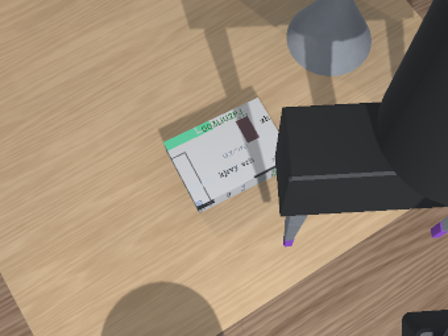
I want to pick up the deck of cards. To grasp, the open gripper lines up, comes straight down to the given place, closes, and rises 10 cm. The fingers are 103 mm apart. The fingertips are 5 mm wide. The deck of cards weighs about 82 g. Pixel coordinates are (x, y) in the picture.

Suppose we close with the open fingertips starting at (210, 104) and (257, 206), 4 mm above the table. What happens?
It's held firmly, and lifts cleanly.
